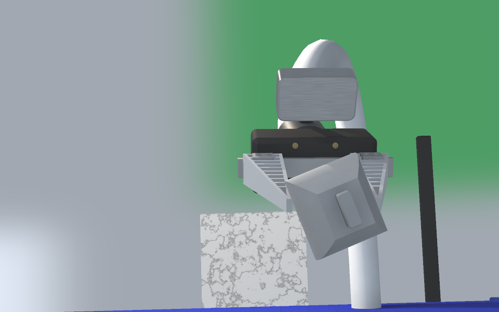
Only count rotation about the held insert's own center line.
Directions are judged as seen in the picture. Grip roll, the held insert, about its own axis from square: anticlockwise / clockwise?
Anticlockwise

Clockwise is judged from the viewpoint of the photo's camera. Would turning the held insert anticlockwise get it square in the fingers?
No

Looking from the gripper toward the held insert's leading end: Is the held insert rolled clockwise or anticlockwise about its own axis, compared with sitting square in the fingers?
Clockwise

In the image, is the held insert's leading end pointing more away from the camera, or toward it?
Toward

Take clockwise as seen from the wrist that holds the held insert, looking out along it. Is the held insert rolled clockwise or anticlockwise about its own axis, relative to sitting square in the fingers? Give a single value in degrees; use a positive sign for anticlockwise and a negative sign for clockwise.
-22
